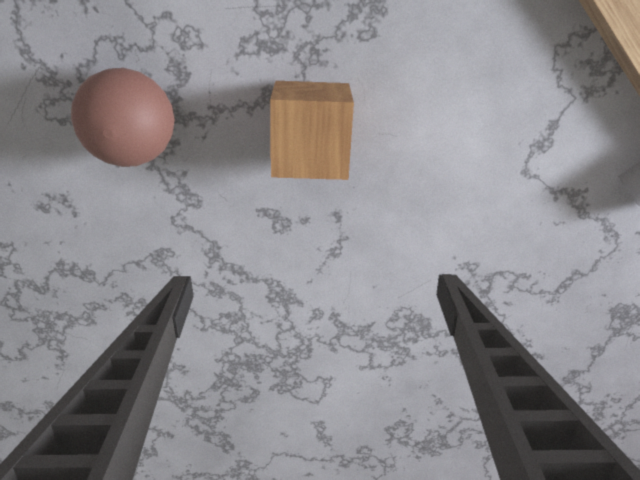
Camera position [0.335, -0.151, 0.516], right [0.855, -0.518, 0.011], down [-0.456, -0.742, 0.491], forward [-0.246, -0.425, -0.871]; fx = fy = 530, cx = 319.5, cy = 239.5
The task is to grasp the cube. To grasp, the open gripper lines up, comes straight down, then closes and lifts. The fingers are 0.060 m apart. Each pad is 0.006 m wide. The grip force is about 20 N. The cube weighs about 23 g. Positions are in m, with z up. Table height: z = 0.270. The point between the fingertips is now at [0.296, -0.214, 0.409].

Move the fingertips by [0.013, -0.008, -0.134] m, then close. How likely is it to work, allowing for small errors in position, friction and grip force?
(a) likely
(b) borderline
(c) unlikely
c

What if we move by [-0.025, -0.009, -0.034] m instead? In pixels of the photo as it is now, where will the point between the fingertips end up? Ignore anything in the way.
[261, 278]

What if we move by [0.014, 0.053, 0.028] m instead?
[212, 100]
